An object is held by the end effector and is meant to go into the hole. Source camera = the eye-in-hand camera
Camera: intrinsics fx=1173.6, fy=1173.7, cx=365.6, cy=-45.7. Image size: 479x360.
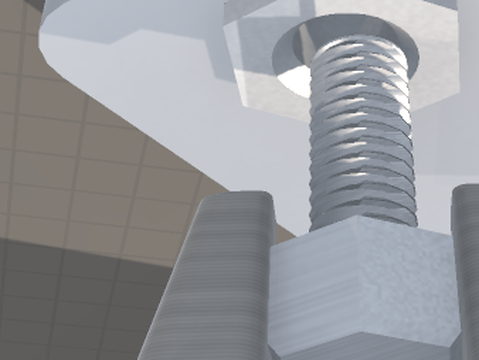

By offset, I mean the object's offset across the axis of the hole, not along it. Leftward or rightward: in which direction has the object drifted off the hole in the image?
Rightward
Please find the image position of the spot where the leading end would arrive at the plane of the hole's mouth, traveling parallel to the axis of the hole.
[358, 60]
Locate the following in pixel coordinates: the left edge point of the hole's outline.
[291, 61]
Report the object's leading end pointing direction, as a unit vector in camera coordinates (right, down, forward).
[-0.03, -0.74, 0.67]
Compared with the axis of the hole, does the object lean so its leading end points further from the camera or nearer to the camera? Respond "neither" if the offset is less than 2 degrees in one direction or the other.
neither
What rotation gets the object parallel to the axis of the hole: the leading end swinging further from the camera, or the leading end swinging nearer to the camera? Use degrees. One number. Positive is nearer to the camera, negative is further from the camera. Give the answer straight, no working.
-1
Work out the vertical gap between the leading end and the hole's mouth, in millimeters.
0 mm
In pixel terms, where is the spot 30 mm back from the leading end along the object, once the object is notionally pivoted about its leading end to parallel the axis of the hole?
[365, 349]
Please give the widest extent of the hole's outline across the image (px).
107 px
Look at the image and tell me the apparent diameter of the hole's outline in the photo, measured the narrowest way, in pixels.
66 px
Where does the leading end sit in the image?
[358, 62]
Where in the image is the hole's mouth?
[345, 60]
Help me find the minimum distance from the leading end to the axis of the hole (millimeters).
1 mm
